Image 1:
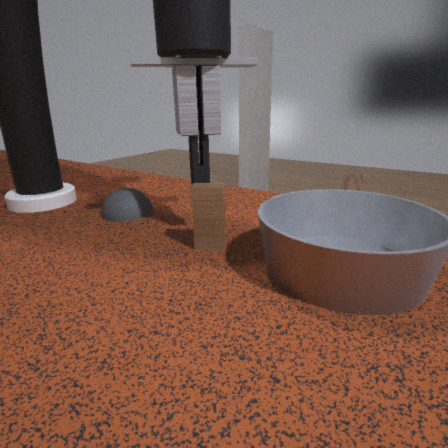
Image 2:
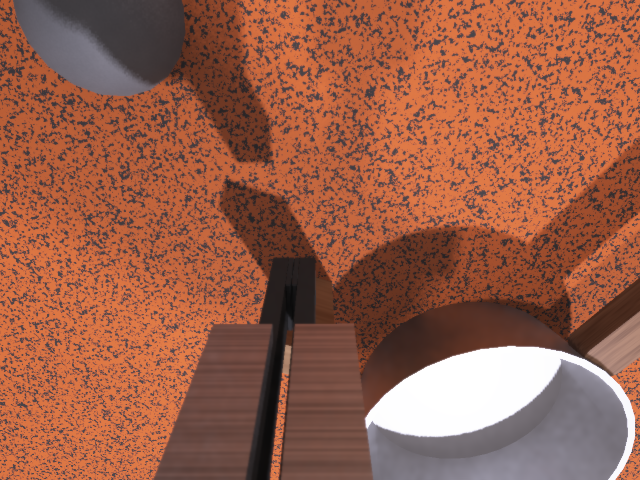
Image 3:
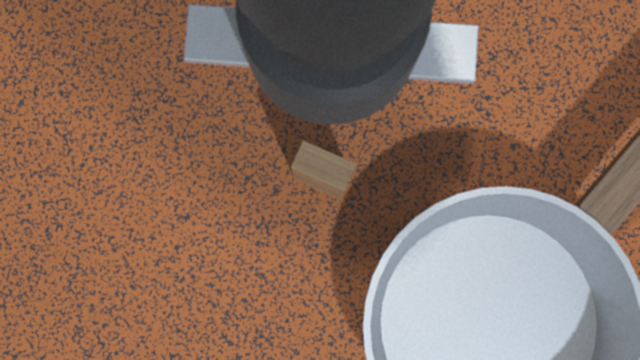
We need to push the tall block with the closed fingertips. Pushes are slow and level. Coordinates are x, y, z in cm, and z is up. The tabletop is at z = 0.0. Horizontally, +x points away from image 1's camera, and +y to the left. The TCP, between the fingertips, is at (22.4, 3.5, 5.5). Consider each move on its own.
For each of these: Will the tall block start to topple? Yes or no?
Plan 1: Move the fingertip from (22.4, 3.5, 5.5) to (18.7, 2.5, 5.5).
Yes
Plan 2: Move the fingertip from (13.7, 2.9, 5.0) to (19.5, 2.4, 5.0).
Yes
